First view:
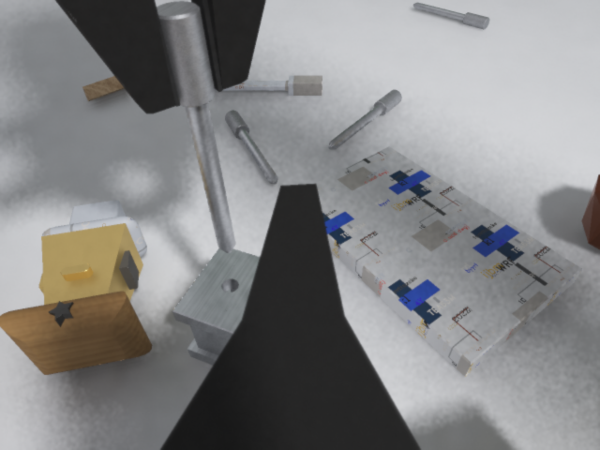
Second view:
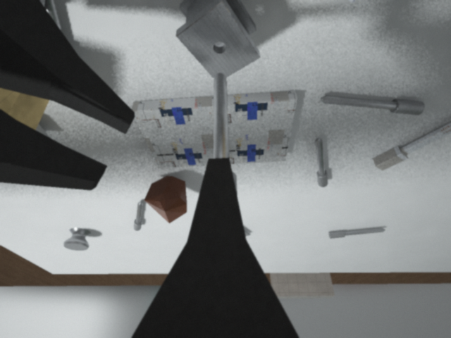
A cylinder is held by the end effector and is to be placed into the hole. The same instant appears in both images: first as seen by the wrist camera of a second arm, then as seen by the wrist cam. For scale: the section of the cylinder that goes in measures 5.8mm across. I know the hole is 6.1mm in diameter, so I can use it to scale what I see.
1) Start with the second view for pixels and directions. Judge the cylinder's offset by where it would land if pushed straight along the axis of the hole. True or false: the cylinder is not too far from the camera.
False
